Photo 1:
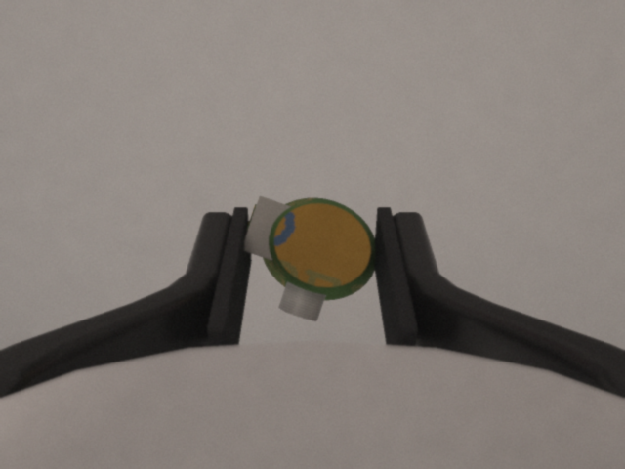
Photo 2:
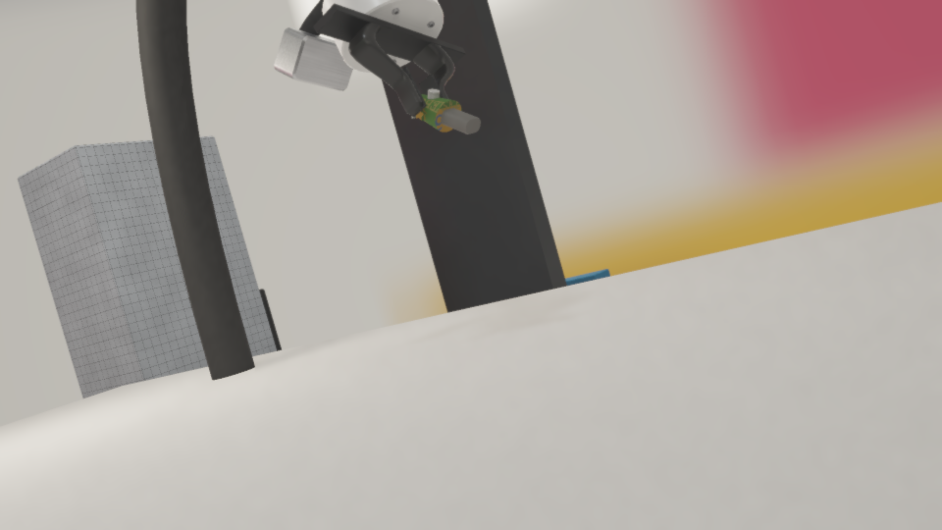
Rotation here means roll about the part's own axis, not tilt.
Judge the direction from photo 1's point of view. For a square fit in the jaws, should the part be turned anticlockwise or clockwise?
anticlockwise
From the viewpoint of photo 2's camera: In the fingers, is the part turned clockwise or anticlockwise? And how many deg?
anticlockwise, 19 degrees
